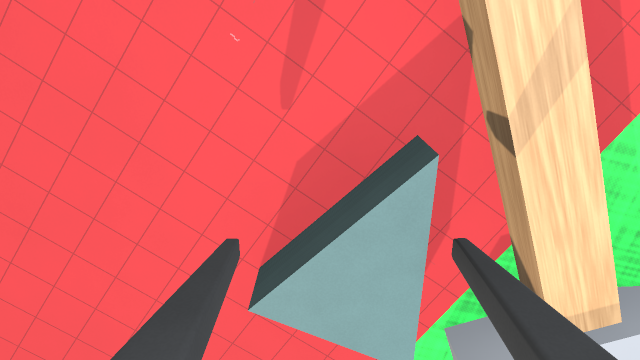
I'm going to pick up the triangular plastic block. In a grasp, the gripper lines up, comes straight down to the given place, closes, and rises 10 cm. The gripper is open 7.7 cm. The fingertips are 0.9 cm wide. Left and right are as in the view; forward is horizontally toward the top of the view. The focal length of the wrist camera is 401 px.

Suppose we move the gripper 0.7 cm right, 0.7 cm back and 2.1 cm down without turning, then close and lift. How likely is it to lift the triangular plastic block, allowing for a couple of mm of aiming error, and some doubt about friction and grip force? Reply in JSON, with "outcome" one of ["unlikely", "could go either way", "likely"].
{"outcome": "likely"}

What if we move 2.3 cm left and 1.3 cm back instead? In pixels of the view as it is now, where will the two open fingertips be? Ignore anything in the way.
(180, 278) and (387, 278)

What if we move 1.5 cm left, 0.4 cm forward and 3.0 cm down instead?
(217, 206) and (396, 206)

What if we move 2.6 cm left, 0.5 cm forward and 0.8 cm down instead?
(175, 226) and (379, 226)

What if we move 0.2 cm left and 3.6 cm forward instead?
(226, 149) and (457, 149)

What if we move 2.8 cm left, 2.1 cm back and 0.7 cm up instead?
(160, 308) and (373, 308)

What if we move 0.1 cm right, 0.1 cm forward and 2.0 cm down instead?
(251, 222) and (439, 221)

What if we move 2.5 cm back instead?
(243, 304) and (445, 304)
